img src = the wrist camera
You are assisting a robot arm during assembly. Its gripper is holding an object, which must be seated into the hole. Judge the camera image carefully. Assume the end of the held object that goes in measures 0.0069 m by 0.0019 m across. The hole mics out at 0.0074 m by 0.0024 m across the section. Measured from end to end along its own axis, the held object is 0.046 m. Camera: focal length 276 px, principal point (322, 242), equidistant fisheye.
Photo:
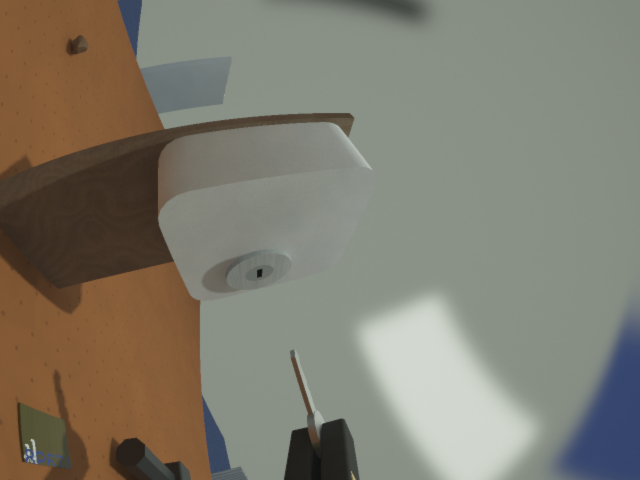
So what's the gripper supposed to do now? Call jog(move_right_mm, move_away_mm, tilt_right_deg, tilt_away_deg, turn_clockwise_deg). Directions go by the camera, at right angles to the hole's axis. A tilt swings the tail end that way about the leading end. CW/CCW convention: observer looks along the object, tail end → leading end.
jog(-2.1, -1.2, 5, -5, 23)
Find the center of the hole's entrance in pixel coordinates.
(259, 273)
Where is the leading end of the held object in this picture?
(292, 350)
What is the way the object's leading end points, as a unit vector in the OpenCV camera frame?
[-0.30, -0.86, 0.42]
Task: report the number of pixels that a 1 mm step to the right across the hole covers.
2.3
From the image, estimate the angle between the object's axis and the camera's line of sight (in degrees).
85°
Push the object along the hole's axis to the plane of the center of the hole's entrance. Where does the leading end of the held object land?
(264, 272)
